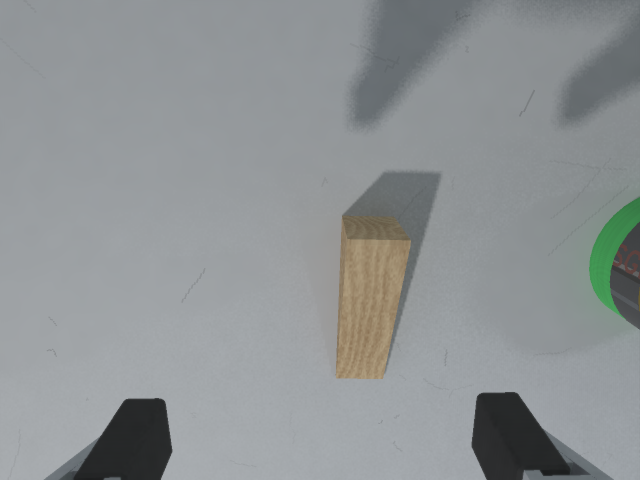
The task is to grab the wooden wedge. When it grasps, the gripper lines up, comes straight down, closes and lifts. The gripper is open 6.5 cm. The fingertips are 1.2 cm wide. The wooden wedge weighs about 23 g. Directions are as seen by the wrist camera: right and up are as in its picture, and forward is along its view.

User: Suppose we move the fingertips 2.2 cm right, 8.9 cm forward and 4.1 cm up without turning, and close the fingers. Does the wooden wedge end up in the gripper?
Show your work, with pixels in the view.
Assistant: Open fingertips: [295, 238] and [449, 235]
Their height above the table: 1.4 cm
Way in: clear.
The fingers overlap it by 2.2 cm from their tips.
Width at the pads: 2.3 cm
Once gripped, the pads press on it head-on.
Weight: about 23 g
Center of mass: [367, 288], 2.6 cm horizontally from the middle of where it's gripped
The pads can hold that.
Answer: Yes.
